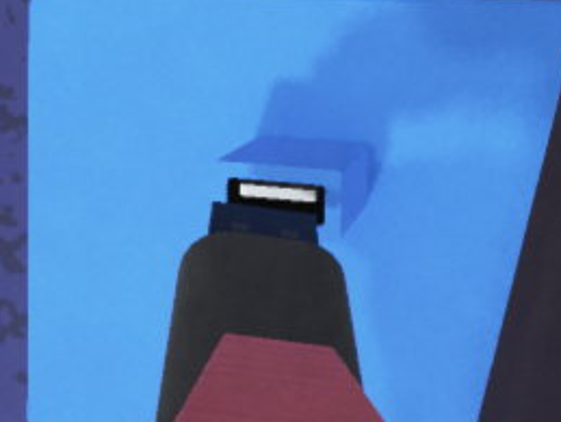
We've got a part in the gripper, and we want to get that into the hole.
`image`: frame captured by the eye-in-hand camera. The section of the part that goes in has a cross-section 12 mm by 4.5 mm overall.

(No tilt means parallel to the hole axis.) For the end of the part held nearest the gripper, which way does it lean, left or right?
right
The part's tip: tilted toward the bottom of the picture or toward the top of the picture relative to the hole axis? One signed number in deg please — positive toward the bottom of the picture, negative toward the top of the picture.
-12
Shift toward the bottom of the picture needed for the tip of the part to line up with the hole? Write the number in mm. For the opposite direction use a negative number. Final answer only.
-0.6
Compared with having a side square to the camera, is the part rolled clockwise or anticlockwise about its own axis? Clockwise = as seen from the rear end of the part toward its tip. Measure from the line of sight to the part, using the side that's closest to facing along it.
clockwise
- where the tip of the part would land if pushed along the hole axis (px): x=281, y=206
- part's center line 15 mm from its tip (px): x=261, y=294
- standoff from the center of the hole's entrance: 8.8 mm
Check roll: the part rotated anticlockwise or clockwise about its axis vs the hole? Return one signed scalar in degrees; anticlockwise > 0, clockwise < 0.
-9
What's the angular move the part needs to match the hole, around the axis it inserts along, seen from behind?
9 degrees counterclockwise
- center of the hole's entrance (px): x=275, y=201
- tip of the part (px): x=261, y=224
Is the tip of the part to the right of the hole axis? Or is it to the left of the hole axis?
right
